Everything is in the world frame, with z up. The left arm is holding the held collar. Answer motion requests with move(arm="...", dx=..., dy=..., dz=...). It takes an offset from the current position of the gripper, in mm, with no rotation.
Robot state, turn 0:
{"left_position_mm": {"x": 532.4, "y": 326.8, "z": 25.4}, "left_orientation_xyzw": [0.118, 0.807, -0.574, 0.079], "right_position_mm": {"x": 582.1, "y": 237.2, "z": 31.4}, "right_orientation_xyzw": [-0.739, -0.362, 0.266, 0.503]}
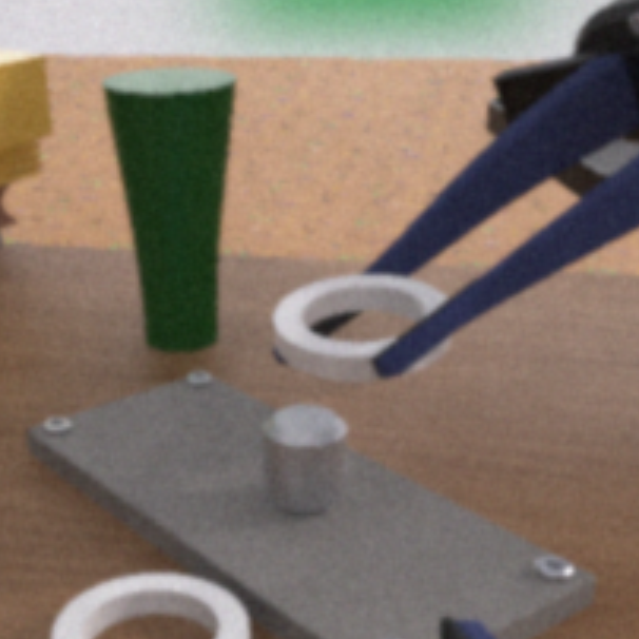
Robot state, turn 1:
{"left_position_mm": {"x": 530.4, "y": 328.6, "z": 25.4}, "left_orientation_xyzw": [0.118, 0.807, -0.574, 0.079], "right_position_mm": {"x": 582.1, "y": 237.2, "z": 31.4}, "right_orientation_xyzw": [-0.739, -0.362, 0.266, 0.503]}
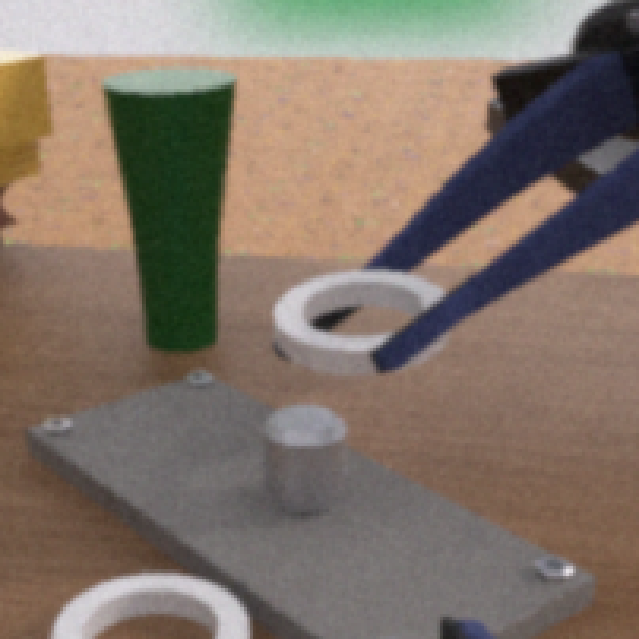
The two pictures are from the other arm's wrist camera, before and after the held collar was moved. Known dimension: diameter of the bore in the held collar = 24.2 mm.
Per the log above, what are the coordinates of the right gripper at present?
{"x": 582.1, "y": 237.2, "z": 31.4}
